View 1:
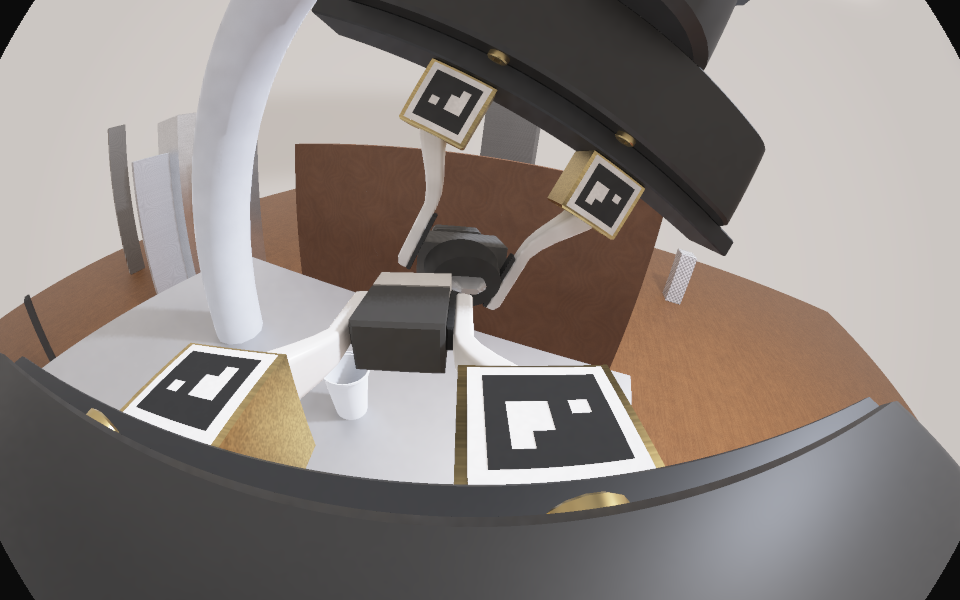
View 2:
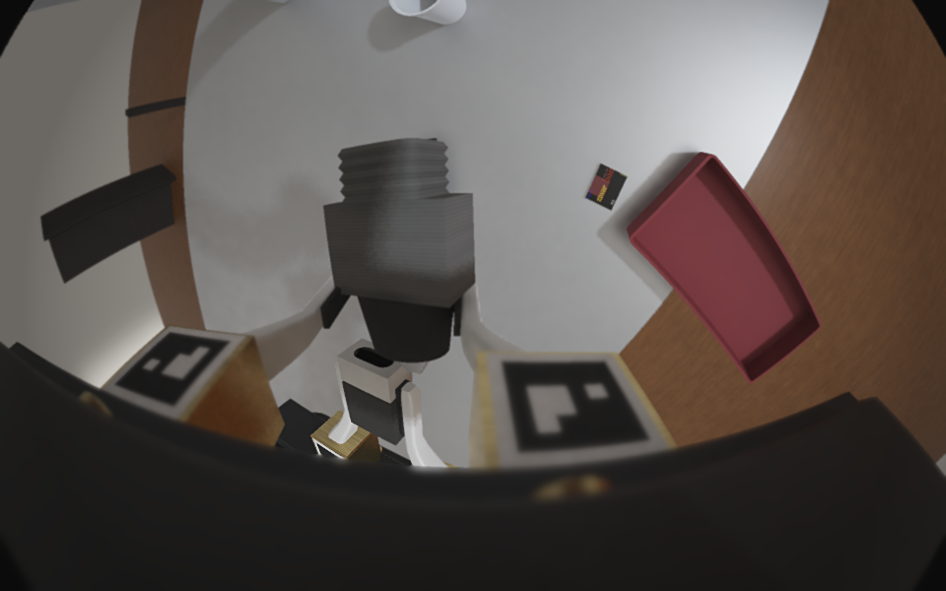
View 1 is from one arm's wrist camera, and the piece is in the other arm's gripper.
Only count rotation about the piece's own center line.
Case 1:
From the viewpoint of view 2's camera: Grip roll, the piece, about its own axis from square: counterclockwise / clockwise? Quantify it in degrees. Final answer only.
22.4° clockwise
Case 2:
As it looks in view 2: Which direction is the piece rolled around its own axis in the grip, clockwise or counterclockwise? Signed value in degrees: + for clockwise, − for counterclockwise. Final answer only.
22.4
